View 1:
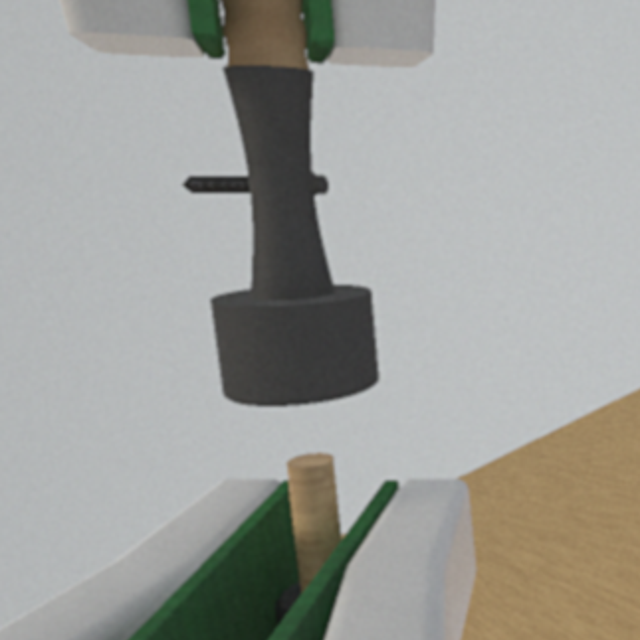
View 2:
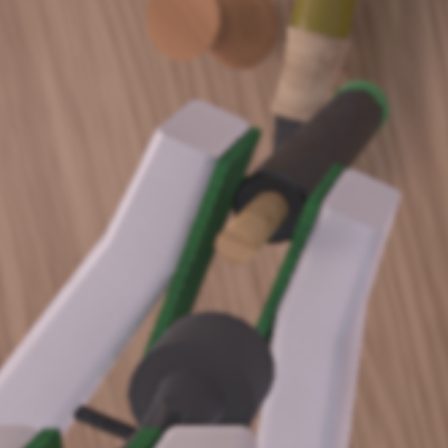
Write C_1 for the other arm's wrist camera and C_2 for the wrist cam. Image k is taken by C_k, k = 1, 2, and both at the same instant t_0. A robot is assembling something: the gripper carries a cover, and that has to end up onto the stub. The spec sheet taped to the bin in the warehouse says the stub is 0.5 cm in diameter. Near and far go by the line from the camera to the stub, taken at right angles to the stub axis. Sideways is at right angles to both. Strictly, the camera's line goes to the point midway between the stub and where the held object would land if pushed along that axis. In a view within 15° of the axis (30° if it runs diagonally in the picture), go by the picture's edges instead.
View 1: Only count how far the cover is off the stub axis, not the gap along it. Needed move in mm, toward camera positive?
-11.3 mm
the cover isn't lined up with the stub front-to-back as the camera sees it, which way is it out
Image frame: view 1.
forward, toward the camera
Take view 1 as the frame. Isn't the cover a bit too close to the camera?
Yes
